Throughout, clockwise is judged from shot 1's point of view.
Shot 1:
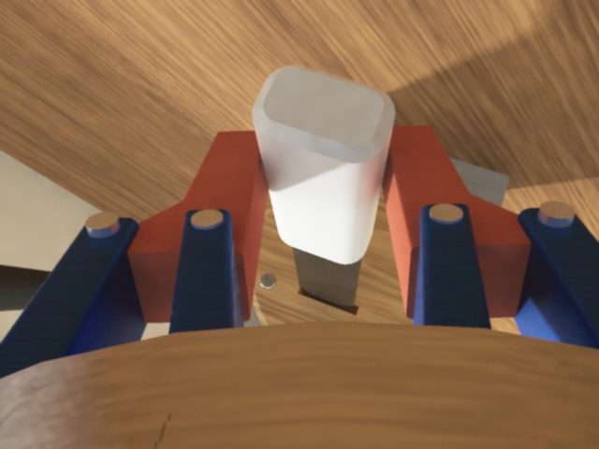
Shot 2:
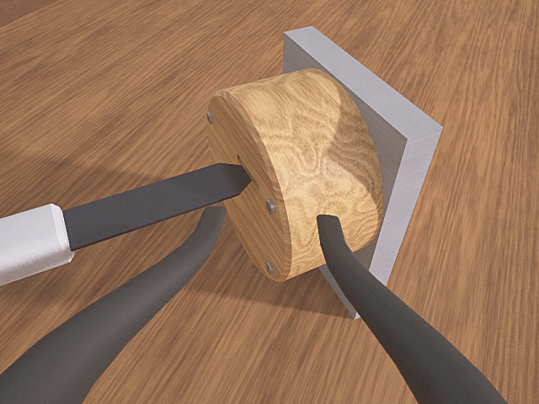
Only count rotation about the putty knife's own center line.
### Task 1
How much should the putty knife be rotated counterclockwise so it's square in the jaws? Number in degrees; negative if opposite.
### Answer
+21.9
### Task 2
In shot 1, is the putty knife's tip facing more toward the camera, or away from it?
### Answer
Away
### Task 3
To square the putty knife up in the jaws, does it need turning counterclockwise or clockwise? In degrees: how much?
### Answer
21.9° counterclockwise
